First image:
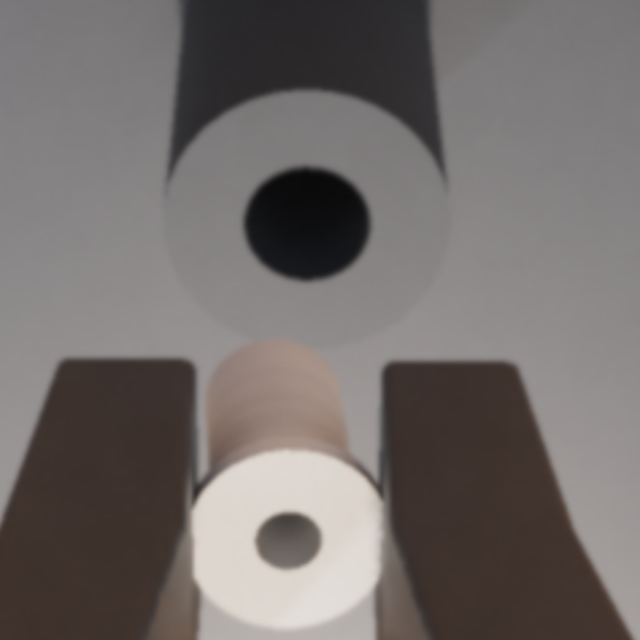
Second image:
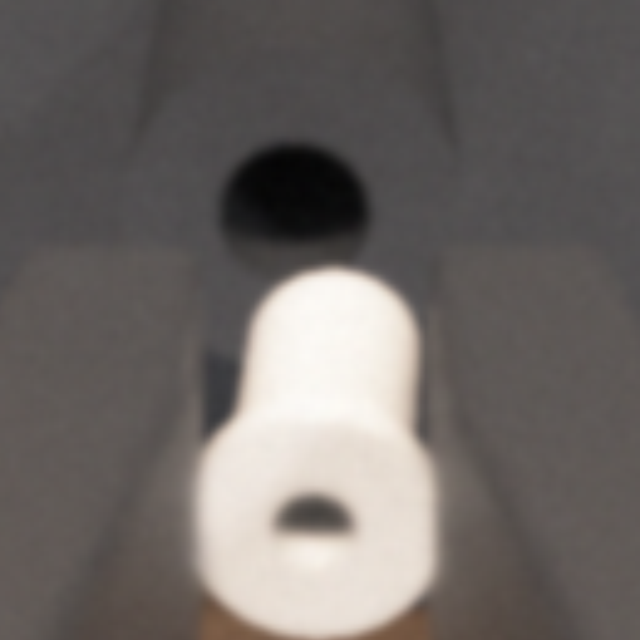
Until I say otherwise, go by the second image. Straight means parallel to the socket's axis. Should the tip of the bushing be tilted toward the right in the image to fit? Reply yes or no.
no
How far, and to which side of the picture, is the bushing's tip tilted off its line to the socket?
3° to the right
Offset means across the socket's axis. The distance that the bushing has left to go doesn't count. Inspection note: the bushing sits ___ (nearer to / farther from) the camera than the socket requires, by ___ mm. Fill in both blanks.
Nearer to, 1.3 mm
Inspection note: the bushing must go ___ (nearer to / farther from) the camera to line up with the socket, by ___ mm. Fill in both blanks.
Farther from, 1.3 mm
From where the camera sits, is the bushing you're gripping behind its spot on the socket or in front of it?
In front
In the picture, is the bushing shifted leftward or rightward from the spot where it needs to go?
It's shifted rightward.
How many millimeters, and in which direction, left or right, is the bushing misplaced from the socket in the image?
2.5 mm, right
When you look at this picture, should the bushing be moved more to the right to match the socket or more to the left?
left
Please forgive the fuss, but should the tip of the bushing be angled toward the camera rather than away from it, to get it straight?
No
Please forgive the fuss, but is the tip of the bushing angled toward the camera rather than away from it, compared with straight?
Yes
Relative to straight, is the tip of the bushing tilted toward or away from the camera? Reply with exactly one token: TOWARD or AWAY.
TOWARD
